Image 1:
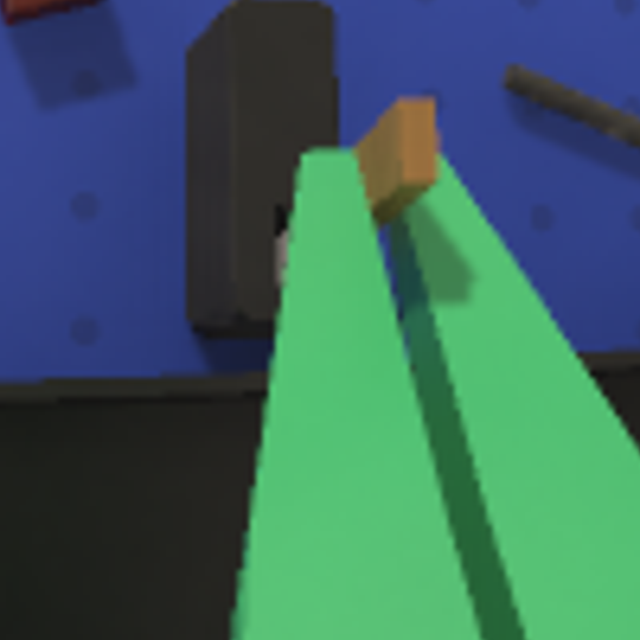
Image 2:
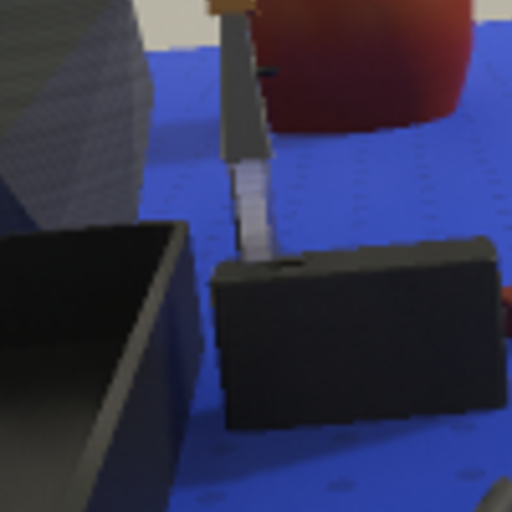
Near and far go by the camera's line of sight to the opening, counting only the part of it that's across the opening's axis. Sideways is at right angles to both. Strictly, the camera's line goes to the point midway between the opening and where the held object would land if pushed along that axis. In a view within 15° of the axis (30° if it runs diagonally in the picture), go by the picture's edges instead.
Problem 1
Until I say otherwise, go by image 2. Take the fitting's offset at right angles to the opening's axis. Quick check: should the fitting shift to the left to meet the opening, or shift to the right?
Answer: It should shift to the right.
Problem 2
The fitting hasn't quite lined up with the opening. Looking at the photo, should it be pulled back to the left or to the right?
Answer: It should be pulled back to the right.
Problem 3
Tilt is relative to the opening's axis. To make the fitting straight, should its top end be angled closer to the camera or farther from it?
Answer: It should be angled closer to the camera.
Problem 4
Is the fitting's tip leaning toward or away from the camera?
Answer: It's leaning toward the camera.
